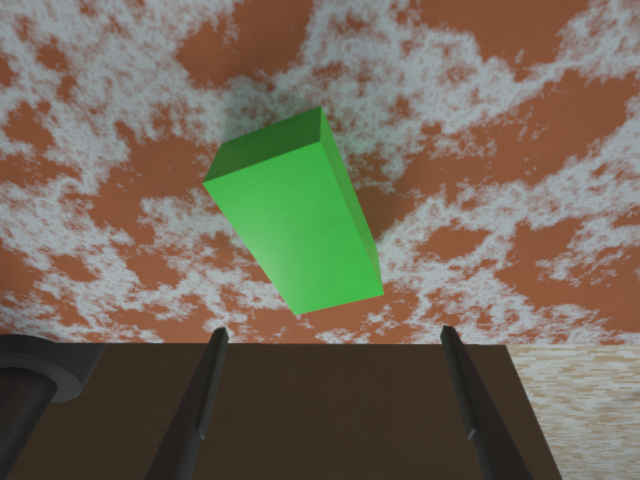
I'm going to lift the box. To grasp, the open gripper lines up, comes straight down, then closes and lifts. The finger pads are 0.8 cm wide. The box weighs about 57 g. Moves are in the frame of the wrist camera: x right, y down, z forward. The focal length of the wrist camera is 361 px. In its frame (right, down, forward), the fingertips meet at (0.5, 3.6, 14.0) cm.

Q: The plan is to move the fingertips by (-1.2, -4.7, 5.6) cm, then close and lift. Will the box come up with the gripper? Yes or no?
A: Yes
